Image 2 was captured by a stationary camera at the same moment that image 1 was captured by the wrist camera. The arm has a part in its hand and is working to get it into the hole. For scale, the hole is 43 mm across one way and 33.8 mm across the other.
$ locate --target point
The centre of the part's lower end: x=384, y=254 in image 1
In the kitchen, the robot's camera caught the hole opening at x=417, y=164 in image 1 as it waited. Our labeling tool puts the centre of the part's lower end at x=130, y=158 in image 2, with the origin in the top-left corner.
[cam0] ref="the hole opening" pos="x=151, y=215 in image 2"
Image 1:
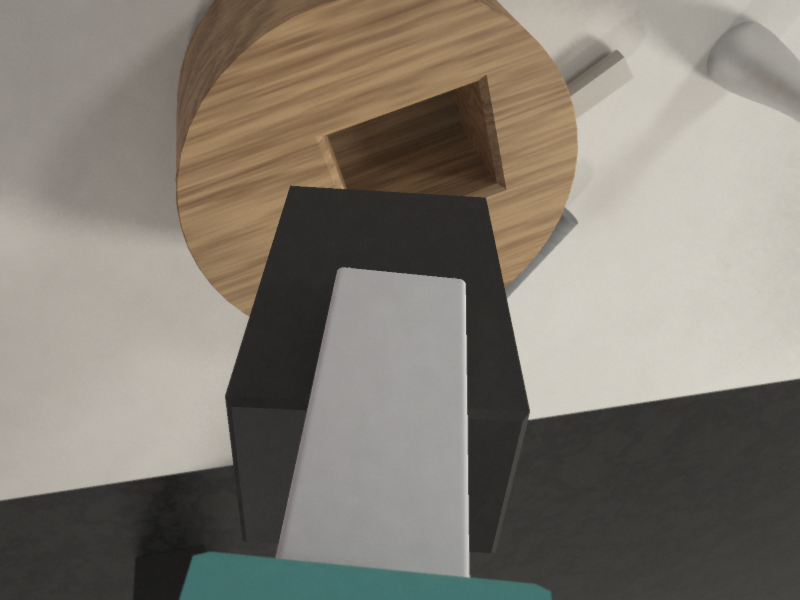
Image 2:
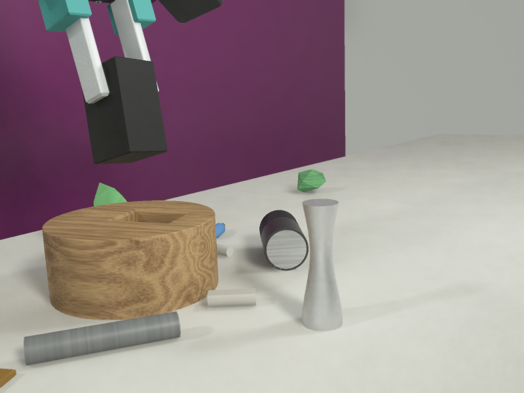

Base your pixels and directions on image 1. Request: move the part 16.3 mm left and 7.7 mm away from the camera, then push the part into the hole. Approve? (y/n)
No. That move goes the wrong way. Swing the part's rear end 11° right and 11° away from the camera, pivoting on its tip. Turn it 19° counterclockwise, as seen from its rear end. Shift the part 16.3 mm right and 7.7 mm away from the camera. Then guide it straight in.
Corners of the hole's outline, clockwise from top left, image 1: x=324, y=139, x=480, y=83, x=499, y=186, x=362, y=236
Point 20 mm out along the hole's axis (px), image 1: x=437, y=204
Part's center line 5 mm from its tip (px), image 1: x=384, y=266
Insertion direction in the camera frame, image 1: [-0.23, -0.65, 0.72]
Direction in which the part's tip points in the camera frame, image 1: [0.01, -0.59, 0.81]
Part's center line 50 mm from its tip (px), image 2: x=119, y=89
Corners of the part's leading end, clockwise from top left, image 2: x=95, y=164, x=130, y=152, x=165, y=152, x=131, y=162
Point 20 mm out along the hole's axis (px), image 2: x=149, y=187
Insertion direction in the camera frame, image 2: [0.04, 0.98, 0.18]
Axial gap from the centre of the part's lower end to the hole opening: 39.3 mm
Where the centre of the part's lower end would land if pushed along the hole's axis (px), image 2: x=135, y=212
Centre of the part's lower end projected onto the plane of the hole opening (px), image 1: x=353, y=166
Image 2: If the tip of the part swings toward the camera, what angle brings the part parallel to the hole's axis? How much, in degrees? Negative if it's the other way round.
-14
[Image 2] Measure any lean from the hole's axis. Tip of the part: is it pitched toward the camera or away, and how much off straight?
Toward, 14°
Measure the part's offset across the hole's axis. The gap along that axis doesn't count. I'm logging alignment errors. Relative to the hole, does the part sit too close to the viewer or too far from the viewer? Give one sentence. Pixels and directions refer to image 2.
It sits too far from the viewer.
